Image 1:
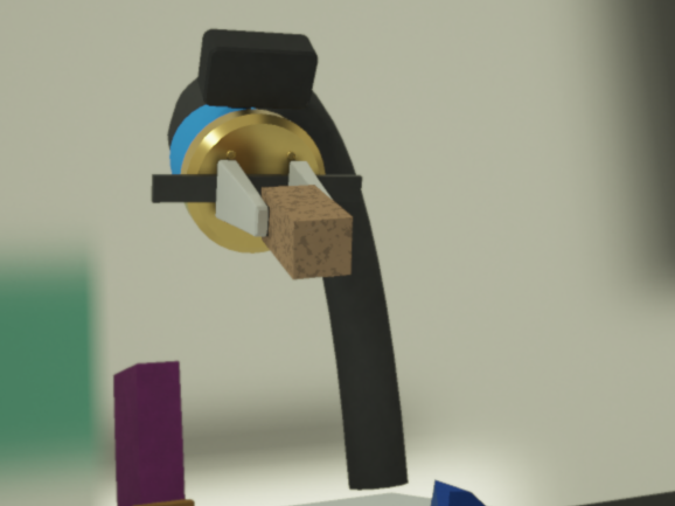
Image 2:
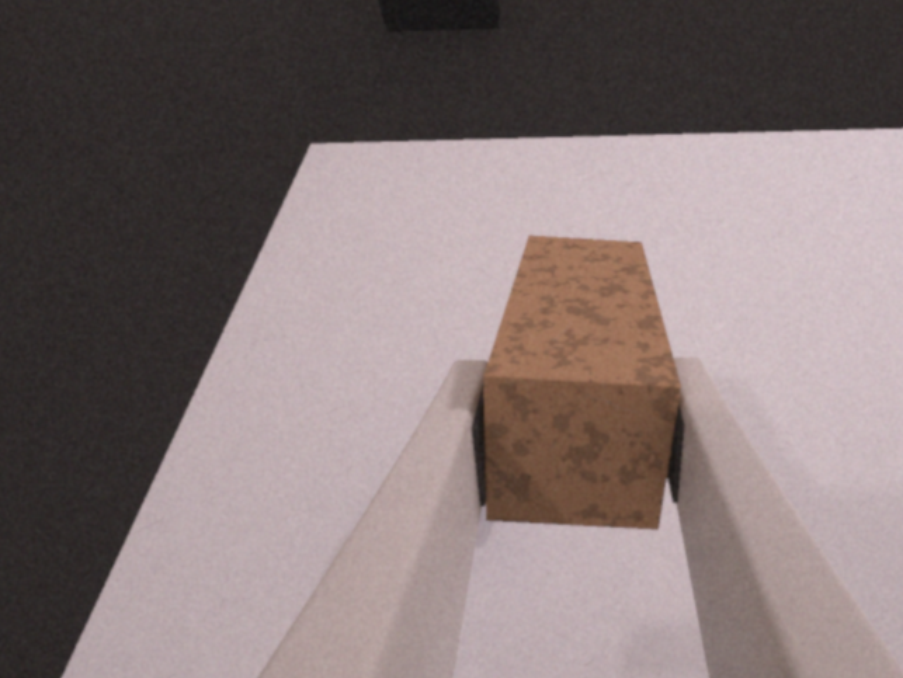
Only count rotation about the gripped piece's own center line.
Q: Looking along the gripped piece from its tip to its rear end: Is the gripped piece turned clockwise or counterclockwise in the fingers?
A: Counterclockwise
